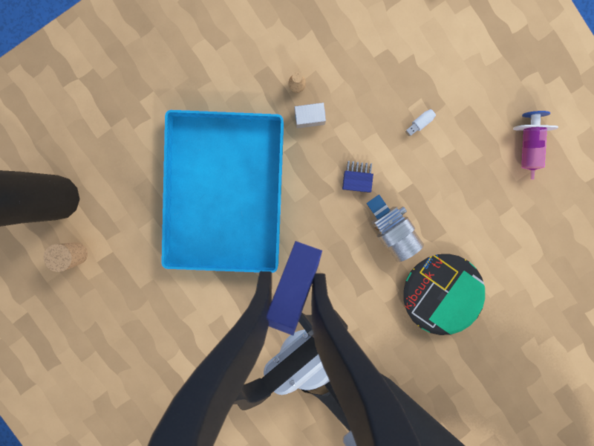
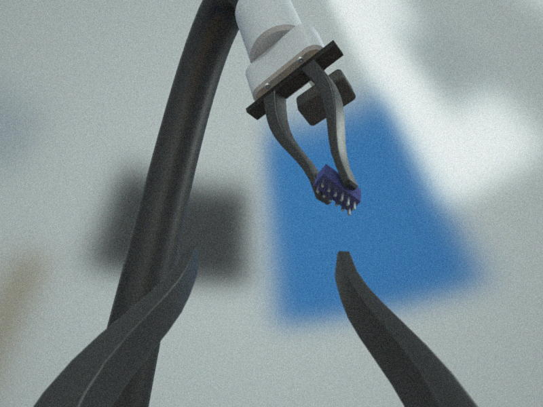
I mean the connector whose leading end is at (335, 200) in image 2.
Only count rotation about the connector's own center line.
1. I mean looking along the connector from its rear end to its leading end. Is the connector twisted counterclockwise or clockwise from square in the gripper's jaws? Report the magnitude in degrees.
Clockwise, 18.3°
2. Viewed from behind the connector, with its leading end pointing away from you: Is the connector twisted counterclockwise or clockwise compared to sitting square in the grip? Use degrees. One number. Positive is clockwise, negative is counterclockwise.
18.3
